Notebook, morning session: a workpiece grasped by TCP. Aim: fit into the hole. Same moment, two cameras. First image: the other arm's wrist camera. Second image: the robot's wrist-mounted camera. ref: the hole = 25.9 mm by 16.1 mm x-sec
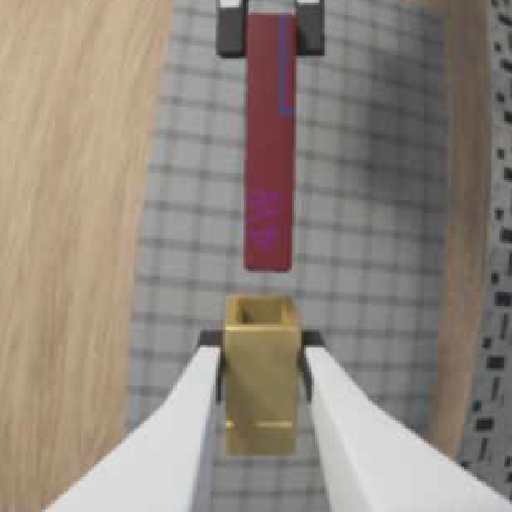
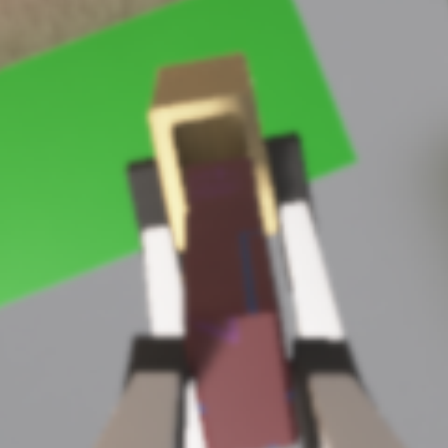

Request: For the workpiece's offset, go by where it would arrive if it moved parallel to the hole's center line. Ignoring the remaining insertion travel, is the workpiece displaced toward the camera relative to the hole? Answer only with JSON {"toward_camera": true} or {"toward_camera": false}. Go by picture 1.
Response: {"toward_camera": true}
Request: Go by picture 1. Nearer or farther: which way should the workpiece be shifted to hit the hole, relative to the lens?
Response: Farther
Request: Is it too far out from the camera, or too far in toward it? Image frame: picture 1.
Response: Too far in toward the camera, 4.0 mm.
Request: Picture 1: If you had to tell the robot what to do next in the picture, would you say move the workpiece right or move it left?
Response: I'd say move it left.
